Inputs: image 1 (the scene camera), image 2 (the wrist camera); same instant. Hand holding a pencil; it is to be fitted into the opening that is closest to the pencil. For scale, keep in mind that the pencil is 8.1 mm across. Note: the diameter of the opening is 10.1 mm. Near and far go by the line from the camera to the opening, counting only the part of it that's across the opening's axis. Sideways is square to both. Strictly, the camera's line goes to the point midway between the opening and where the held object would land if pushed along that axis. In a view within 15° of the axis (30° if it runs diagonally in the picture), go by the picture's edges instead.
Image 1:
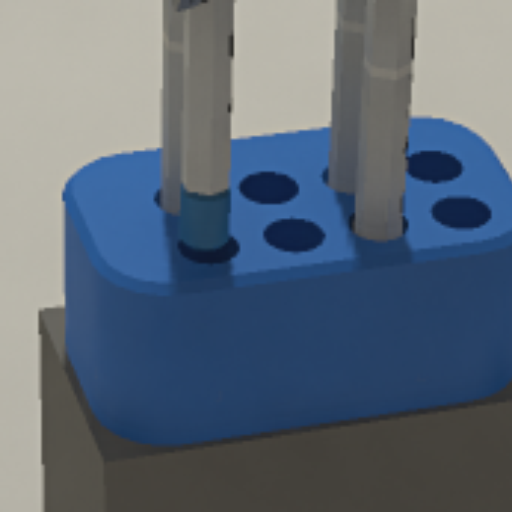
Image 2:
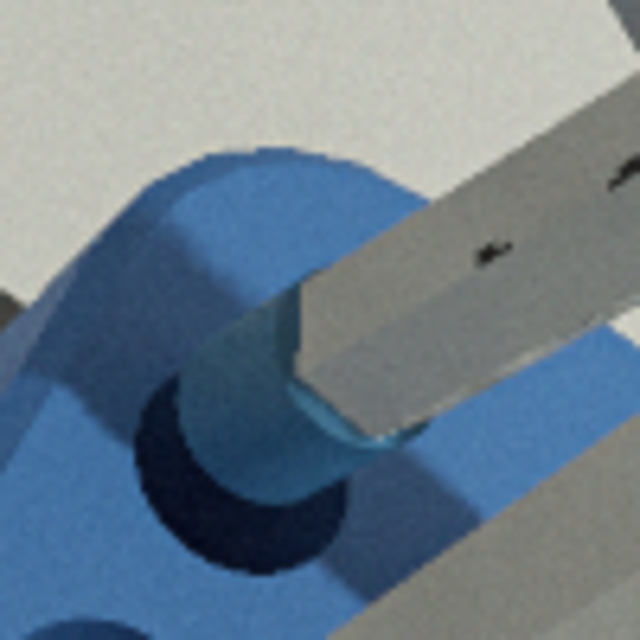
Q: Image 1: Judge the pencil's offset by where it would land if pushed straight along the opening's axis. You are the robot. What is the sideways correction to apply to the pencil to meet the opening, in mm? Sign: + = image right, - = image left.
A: +0.7 mm
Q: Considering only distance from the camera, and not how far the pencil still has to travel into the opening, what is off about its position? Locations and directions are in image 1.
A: It is too close to the camera
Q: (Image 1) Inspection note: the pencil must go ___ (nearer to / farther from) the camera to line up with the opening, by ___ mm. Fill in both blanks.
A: Farther from, 1.3 mm
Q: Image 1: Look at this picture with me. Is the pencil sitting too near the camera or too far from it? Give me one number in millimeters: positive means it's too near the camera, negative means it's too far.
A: +1.3 mm
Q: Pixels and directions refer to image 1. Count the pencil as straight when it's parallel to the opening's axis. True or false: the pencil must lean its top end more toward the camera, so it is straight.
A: True
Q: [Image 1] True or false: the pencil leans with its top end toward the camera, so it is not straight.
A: False
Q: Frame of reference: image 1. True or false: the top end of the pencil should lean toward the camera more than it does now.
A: True
